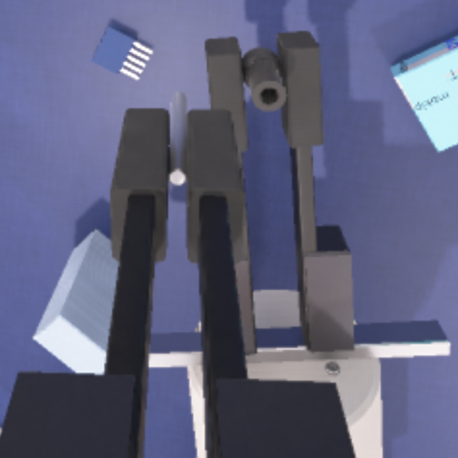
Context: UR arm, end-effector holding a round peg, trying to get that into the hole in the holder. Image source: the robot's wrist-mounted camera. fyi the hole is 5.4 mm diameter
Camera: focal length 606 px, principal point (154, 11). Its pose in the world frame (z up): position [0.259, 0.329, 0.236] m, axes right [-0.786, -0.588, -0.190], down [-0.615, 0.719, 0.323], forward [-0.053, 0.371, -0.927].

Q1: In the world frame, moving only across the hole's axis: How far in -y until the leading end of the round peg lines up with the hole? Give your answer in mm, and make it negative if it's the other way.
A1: 15.4
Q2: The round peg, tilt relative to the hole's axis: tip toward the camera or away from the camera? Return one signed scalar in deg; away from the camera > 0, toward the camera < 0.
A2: 0
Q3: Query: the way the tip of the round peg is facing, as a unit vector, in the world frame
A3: [0.10, 0.10, -0.99]
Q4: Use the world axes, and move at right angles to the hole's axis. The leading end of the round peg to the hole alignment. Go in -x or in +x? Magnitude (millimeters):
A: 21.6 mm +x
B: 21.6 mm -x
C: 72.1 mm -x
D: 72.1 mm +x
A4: B
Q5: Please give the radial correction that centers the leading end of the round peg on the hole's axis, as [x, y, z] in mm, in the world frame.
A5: [-21.6, -15.4, -4.0]
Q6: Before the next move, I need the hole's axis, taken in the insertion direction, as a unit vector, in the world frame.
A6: [0.11, 0.10, -0.99]
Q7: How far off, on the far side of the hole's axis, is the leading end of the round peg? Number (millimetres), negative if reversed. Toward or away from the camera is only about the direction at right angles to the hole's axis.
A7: -5.2
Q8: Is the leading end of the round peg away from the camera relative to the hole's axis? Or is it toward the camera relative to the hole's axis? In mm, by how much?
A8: toward, 5.2 mm
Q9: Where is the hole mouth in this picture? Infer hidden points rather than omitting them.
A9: (269, 96)
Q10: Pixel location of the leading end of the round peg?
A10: (178, 97)
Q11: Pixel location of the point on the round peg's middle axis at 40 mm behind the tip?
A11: (177, 175)
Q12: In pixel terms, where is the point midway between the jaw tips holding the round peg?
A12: (177, 140)
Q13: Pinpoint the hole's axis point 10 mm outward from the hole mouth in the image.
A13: (274, 111)
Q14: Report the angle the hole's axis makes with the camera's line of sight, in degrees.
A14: 27 degrees
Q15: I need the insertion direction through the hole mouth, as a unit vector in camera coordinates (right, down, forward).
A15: [0.04, -0.31, 0.95]
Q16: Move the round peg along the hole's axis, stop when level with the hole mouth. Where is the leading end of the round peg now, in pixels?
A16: (179, 92)
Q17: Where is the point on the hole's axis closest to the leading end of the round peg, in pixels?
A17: (270, 101)
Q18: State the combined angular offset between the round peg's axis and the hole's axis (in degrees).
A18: 0 degrees
